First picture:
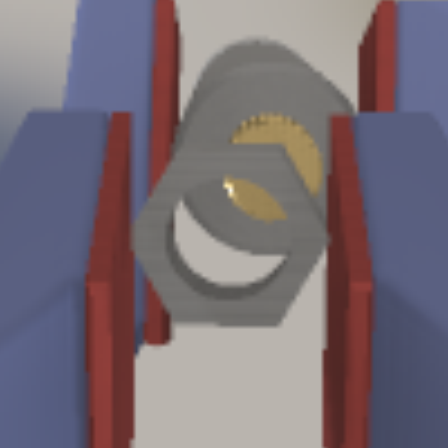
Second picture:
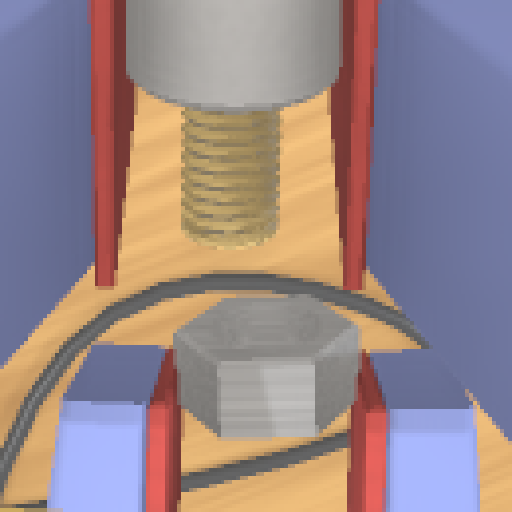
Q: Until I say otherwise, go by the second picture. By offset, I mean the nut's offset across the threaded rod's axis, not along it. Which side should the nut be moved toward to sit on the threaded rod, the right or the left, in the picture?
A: left
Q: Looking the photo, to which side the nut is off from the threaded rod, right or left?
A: Right
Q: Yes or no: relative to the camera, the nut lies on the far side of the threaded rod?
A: No
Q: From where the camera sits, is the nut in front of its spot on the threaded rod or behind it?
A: in front
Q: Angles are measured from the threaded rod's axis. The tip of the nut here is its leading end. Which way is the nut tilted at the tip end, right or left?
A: Left
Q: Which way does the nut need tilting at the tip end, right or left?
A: Right
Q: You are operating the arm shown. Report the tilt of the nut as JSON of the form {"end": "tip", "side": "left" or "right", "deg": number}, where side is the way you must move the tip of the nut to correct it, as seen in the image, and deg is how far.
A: {"end": "tip", "side": "right", "deg": 3}
